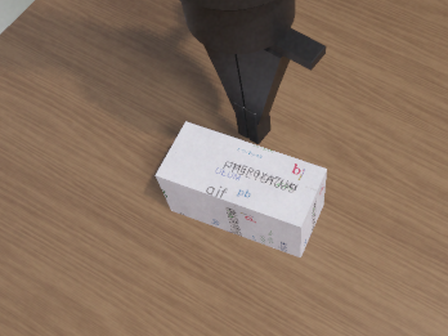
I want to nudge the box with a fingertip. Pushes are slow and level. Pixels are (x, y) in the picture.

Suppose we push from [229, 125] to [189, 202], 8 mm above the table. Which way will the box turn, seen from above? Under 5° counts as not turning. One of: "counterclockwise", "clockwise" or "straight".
counterclockwise
